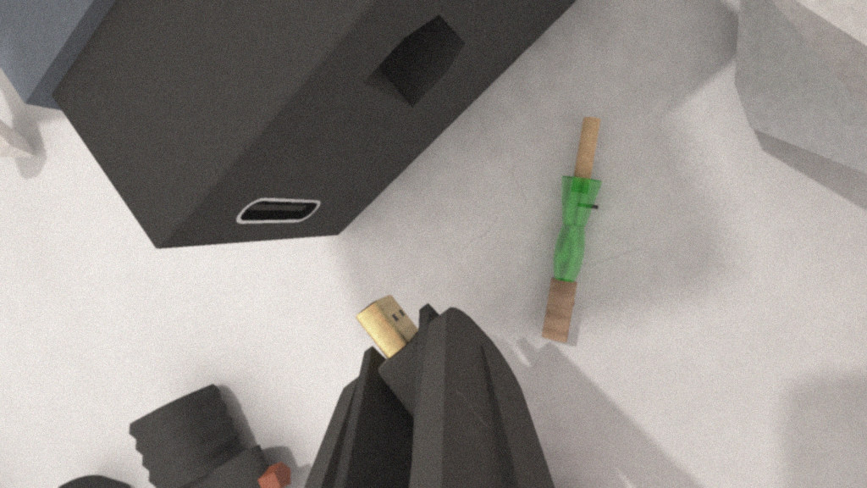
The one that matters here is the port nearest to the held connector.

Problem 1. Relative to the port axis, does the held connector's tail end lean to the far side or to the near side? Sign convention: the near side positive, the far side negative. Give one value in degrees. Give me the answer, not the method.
-6
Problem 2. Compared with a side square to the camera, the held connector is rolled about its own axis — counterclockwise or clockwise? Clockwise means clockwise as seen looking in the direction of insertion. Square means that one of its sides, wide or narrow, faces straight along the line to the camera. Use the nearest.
counterclockwise
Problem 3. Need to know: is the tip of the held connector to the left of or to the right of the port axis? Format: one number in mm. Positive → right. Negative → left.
3
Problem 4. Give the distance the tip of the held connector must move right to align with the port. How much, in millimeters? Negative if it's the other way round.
-3
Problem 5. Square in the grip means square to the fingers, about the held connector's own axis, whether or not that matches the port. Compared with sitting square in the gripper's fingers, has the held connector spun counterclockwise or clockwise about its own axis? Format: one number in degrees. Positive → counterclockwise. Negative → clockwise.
-11
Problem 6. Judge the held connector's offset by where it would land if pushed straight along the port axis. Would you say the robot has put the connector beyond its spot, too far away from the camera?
Yes
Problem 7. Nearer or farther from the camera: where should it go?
nearer
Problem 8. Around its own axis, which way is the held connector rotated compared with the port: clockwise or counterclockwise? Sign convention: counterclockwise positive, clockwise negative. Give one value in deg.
-16
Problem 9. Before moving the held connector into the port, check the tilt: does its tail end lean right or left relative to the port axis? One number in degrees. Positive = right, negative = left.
1
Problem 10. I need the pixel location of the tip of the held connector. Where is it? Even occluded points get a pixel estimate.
(374, 304)
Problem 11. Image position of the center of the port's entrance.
(282, 210)
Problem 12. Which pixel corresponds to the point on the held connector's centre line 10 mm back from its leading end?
(407, 346)
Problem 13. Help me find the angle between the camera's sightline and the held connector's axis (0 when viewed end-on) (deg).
87 deg
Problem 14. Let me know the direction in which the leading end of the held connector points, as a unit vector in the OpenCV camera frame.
[-0.62, -0.78, 0.07]
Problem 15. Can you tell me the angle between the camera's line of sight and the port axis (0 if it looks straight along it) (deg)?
67 deg
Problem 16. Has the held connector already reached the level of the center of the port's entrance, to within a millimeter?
no
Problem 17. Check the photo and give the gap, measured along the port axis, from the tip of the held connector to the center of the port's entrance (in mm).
24 mm
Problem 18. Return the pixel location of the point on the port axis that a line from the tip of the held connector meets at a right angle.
(358, 313)
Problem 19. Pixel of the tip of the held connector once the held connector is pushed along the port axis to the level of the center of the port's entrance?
(299, 205)
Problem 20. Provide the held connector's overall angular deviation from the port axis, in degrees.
6 deg
